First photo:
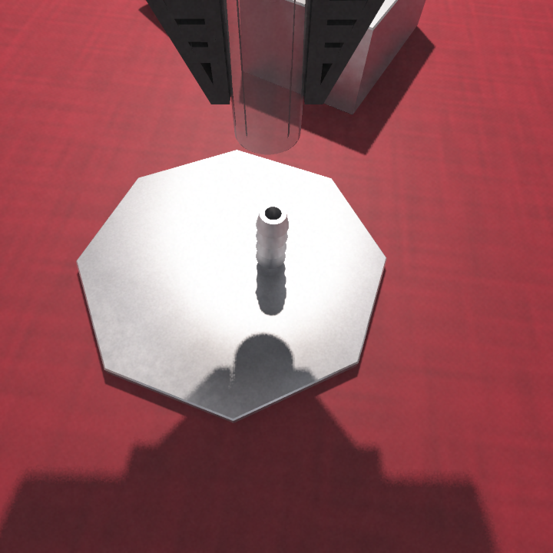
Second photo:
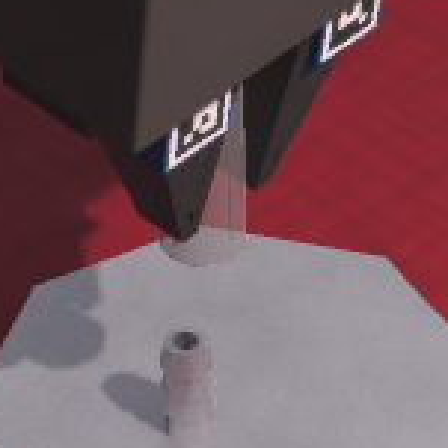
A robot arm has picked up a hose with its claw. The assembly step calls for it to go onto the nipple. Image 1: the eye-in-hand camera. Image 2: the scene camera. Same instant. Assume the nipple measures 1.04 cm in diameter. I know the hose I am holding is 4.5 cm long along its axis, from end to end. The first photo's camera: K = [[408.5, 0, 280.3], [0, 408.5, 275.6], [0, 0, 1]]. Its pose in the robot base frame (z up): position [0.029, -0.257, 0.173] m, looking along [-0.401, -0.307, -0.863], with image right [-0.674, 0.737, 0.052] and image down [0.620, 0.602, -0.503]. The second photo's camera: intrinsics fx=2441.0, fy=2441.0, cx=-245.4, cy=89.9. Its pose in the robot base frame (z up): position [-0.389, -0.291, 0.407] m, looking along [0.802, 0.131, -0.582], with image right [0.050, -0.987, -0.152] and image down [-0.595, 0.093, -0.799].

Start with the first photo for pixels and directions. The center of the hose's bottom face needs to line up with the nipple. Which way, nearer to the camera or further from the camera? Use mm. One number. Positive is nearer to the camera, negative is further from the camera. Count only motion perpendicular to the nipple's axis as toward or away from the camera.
4

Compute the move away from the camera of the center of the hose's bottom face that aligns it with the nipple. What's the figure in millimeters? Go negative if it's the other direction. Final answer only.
-4

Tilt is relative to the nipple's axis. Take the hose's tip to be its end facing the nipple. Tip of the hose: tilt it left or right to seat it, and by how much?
Left by 2°

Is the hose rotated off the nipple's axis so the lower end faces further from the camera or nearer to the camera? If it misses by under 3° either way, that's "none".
none
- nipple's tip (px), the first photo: (273, 213)
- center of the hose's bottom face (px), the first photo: (267, 131)
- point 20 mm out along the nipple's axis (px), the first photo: (275, 163)
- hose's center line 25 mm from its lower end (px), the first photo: (266, 28)
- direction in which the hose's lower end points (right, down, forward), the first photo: [-0.02, 0.49, 0.87]
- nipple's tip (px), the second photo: (185, 340)
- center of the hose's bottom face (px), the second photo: (203, 240)
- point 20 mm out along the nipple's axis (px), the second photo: (180, 263)
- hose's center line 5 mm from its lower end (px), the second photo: (202, 219)
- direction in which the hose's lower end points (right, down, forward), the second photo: [0.13, 0.82, 0.56]
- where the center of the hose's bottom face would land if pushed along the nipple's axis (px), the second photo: (209, 344)
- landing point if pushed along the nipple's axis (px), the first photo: (265, 202)

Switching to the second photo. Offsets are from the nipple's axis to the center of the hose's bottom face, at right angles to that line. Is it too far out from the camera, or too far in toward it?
Too far in toward the camera, 1 mm.
